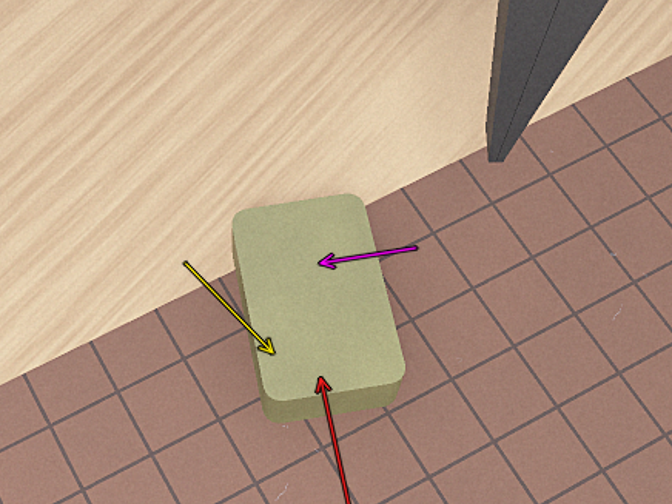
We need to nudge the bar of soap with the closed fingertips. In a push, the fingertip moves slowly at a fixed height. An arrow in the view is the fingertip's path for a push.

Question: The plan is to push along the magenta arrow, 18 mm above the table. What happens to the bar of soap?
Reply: It slides, and turns counterclockwise by about 15° (seen from above).
